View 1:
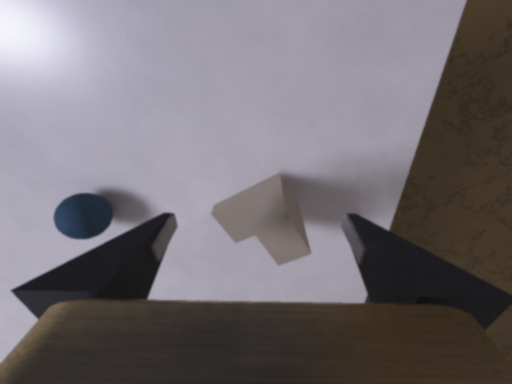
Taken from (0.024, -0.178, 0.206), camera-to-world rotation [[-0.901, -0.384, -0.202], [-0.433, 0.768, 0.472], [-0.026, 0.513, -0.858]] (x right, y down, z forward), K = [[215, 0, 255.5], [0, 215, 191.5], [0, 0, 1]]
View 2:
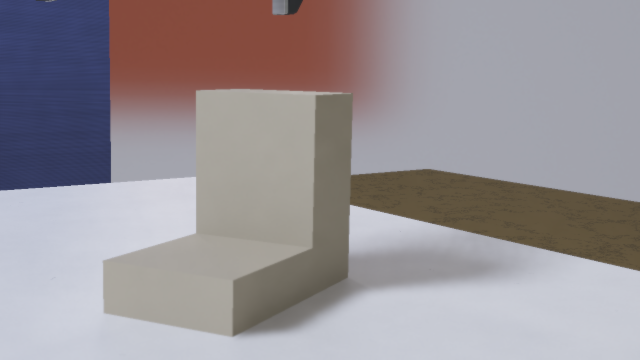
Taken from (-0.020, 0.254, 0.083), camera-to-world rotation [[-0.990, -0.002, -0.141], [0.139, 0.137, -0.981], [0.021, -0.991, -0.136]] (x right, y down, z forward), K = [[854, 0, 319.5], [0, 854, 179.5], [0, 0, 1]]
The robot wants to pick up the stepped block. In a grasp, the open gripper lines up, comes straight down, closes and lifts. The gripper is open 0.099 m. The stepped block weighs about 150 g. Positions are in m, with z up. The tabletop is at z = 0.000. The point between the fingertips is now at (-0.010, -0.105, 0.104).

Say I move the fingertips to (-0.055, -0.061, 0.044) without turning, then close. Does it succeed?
Yes.
